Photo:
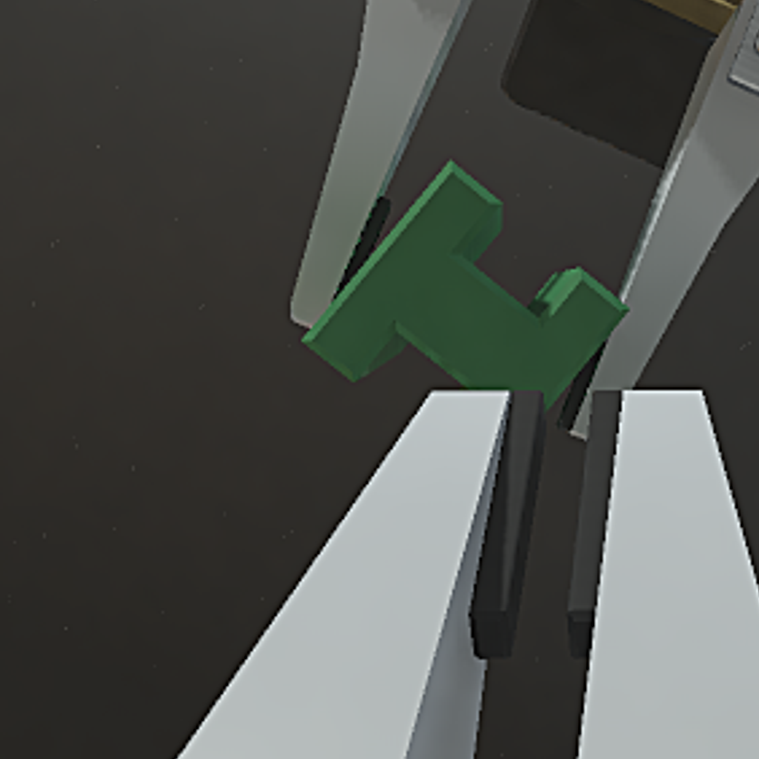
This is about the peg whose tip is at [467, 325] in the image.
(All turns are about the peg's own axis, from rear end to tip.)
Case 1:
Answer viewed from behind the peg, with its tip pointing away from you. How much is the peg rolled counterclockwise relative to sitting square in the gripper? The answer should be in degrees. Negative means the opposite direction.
+17
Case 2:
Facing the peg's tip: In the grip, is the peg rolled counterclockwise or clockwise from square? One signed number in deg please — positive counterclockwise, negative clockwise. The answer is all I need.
-17
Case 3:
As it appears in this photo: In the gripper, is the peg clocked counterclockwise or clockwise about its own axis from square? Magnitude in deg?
17° clockwise
